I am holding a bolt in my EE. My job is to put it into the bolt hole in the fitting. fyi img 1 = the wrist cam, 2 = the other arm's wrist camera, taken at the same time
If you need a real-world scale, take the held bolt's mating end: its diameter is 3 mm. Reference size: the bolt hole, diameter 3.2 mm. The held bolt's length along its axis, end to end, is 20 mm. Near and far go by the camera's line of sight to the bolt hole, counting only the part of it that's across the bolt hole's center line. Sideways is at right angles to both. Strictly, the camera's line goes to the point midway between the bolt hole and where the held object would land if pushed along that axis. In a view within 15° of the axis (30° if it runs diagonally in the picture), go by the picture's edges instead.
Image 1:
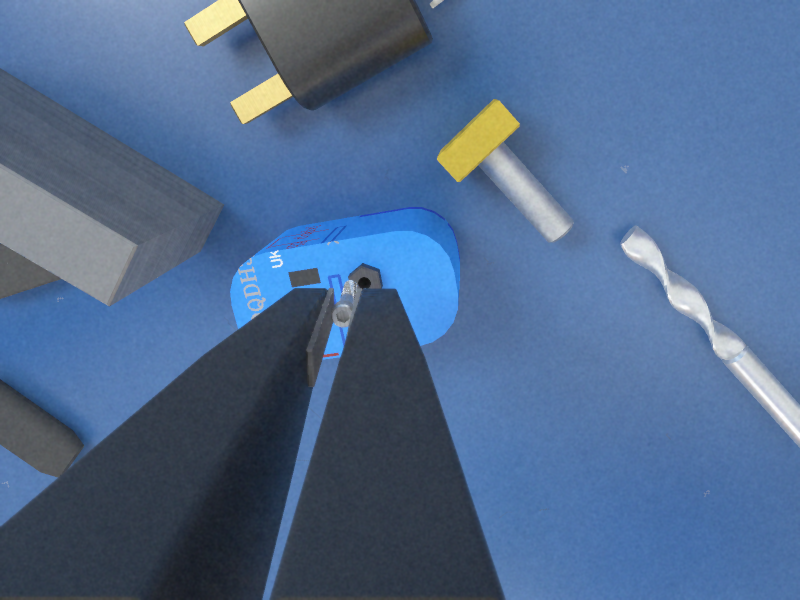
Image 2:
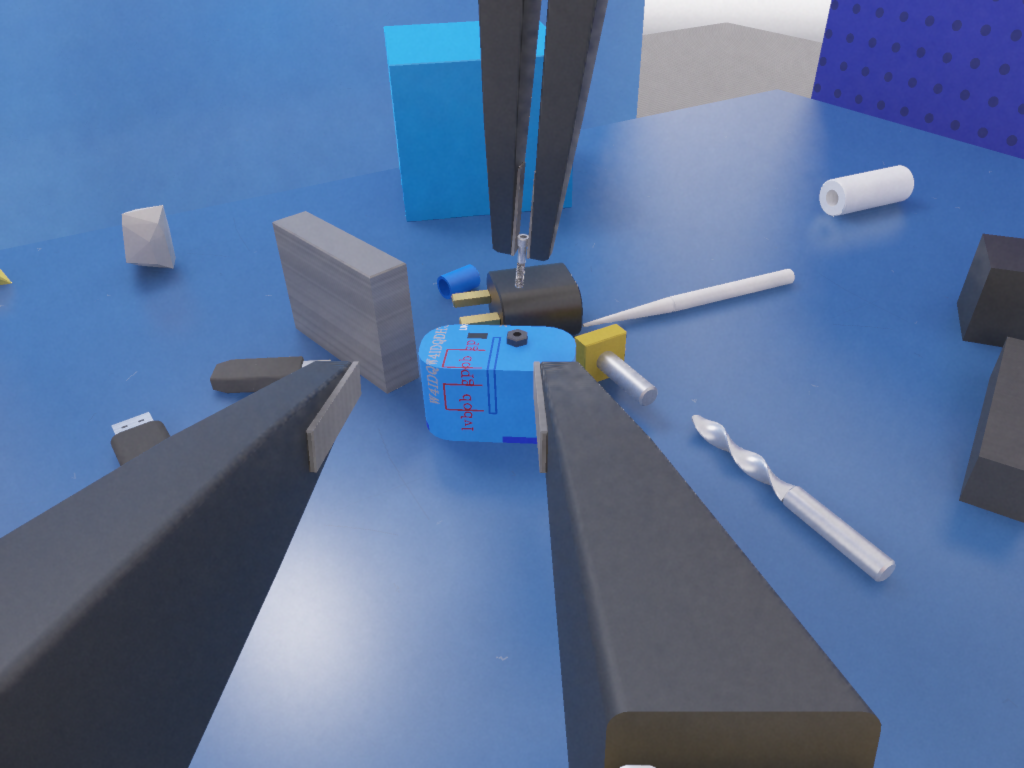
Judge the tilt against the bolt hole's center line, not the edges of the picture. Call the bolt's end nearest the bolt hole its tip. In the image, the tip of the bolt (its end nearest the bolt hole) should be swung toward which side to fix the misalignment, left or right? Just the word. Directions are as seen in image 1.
right
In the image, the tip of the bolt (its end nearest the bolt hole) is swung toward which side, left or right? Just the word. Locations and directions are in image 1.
left
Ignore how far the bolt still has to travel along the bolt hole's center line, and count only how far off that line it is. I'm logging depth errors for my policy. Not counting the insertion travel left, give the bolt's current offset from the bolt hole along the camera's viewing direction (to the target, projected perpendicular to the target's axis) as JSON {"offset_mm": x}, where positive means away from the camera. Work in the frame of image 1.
{"offset_mm": -4}
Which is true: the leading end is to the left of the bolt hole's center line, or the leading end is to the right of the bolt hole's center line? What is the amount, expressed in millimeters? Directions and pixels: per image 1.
left, 2 mm
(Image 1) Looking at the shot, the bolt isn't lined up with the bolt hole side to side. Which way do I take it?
Right
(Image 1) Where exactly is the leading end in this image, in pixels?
[350, 286]
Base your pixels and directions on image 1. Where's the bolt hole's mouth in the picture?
[364, 283]
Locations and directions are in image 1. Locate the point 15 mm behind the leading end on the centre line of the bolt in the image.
[345, 308]
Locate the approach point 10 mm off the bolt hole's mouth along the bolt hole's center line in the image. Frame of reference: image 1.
[357, 295]
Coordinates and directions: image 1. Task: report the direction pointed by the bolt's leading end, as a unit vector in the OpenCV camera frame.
[0.00, -0.32, 0.95]
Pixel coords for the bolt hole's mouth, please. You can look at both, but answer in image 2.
[517, 334]
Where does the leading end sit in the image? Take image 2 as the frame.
[519, 286]
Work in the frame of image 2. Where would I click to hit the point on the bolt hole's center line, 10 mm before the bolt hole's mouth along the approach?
[516, 310]
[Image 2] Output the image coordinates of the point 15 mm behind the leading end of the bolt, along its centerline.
[522, 249]
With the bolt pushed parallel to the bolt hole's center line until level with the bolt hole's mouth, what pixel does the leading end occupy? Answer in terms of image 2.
[519, 327]
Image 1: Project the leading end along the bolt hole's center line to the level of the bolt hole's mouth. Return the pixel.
[363, 265]
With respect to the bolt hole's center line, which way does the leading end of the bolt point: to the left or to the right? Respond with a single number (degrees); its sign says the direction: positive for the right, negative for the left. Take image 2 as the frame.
-5.4
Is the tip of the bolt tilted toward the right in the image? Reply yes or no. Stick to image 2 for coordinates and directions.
no
